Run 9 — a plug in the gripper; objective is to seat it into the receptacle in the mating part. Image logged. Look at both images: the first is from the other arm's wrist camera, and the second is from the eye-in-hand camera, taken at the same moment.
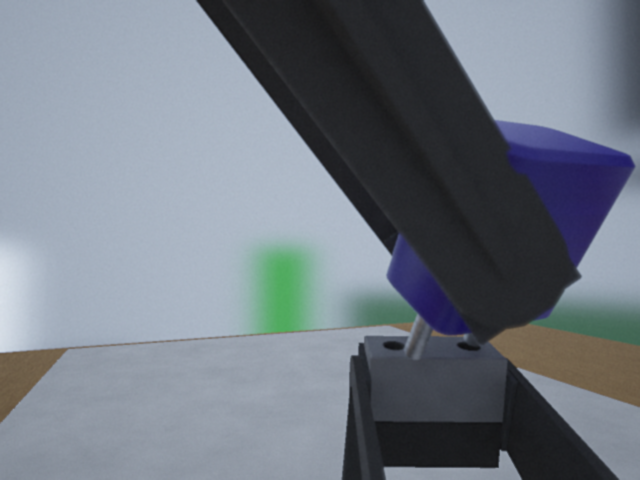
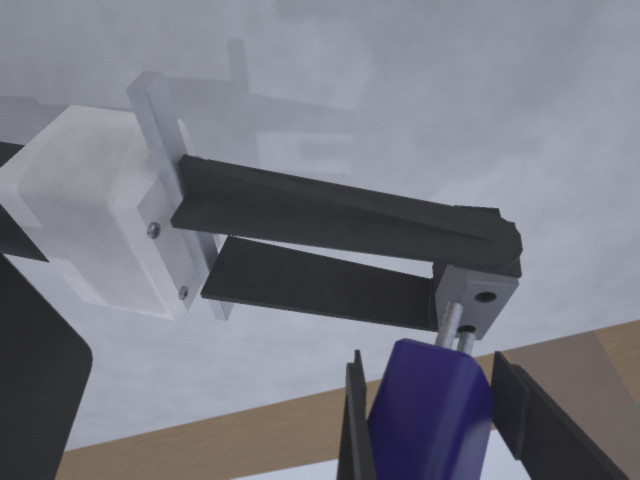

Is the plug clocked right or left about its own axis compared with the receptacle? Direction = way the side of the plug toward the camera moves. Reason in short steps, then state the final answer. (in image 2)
Across its tip, its midline runs from (455, 318) to (469, 321)
Matched to the receptacle, that would run from (455, 316) to (469, 322)
So it's rolled about 26° left
Final answer: left

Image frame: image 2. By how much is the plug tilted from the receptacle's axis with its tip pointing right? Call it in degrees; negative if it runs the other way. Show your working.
Tip at (462, 319)
30 mm back along its center line: (433, 420)
If it were straight, that would be at (478, 427)
The difference has a component of 44.9 px left
At about 4.07 px/mm, that's 44.9 / 4.07 = 11.0 mm
Its back end leans asin(11.0 / 30) = 22° that way, so its tip points right
Final answer: 22

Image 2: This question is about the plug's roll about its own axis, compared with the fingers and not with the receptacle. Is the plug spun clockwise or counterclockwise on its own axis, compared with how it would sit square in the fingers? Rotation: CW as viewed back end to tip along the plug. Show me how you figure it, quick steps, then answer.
Across its tip, its midline runs from (455, 318) to (469, 321)
Square in the fingers, that would run from (455, 316) to (469, 322)
So it's rolled about 29° counterclockwise
Final answer: counterclockwise

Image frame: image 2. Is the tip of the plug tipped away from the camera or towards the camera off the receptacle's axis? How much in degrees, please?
4° towards

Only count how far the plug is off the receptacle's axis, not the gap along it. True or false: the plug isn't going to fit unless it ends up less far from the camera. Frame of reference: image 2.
True

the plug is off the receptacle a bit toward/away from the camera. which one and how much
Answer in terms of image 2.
away, 0.6 mm

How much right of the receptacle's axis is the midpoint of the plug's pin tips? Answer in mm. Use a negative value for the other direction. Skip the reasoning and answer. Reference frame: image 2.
-3.8

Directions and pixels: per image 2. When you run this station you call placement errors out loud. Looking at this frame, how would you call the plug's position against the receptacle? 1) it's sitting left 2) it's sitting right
1

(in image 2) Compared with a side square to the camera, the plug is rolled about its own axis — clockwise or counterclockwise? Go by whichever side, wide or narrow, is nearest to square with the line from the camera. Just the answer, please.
counterclockwise
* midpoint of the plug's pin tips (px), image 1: (443, 347)
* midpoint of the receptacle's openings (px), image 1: (431, 345)
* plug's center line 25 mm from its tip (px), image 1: (481, 262)
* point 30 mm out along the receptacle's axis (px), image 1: (437, 228)
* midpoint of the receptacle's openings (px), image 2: (475, 314)
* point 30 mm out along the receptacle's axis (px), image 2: (494, 422)
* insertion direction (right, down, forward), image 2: [0.10, -0.76, 0.65]
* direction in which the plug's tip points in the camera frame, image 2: [0.41, -0.80, 0.44]
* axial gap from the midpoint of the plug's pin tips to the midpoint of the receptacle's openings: 1.0 mm
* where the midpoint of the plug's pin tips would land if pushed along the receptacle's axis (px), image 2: (462, 316)
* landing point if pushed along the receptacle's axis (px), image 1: (442, 351)
